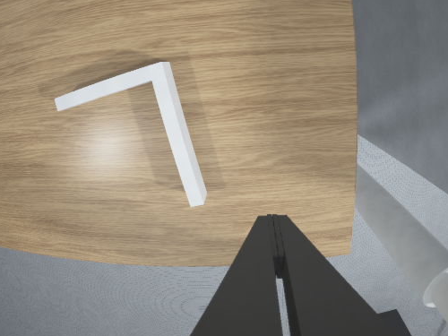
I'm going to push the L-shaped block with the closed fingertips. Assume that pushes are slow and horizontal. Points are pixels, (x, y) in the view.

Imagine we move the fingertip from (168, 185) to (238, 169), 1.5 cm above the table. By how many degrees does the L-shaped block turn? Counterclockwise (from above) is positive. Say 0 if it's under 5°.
30
